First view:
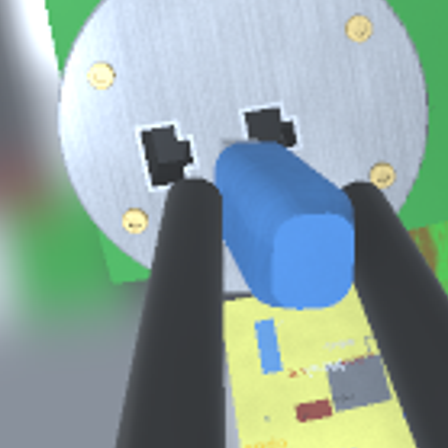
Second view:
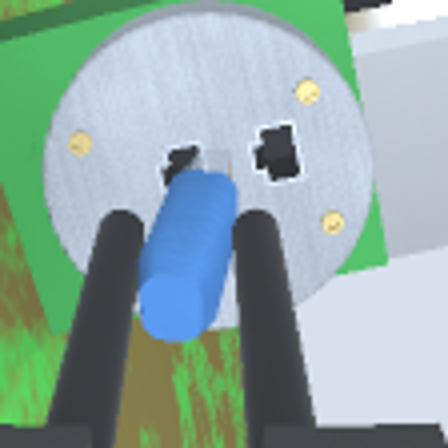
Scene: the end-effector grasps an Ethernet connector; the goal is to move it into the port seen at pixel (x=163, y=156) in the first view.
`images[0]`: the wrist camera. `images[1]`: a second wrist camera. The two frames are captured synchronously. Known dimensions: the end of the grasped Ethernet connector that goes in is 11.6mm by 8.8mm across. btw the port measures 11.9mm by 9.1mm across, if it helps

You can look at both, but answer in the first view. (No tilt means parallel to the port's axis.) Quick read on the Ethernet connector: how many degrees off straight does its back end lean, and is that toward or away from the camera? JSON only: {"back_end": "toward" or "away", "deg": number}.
{"back_end": "toward", "deg": 7}
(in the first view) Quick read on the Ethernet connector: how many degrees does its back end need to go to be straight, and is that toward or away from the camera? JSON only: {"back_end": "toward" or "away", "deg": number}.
{"back_end": "away", "deg": 7}
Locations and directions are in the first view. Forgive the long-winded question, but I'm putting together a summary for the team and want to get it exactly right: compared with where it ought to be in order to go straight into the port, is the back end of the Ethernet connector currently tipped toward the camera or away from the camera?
Toward
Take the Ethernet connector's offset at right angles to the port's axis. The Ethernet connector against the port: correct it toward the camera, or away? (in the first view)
away
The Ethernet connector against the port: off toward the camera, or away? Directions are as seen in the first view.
toward the camera
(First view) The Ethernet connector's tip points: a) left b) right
a
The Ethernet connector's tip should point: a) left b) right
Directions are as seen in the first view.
b
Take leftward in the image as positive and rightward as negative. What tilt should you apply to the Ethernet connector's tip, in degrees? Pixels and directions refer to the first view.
-8°
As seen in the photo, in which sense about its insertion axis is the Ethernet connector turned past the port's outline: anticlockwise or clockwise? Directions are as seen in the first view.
clockwise
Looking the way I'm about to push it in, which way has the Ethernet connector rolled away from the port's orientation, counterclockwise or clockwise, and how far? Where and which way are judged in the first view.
Clockwise, 13°.
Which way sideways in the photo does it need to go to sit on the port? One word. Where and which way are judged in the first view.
left
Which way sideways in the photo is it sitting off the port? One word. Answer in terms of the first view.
right
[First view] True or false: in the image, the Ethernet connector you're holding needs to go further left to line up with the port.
True
